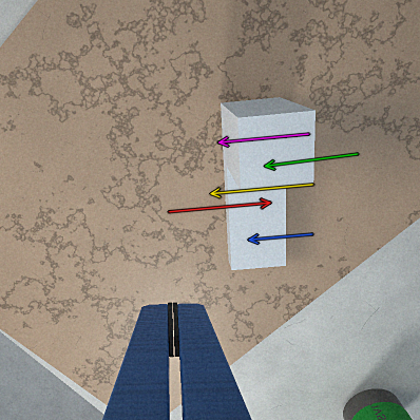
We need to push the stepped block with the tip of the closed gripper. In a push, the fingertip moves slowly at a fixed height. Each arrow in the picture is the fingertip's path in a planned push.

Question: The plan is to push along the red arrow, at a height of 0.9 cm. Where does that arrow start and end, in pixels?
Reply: From [168, 211] to [269, 202]

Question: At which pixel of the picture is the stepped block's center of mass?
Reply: [259, 165]

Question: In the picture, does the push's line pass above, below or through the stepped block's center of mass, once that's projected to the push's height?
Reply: Below it

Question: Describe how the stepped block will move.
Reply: It slides, and turns counterclockwise by about 35° (seen from above).
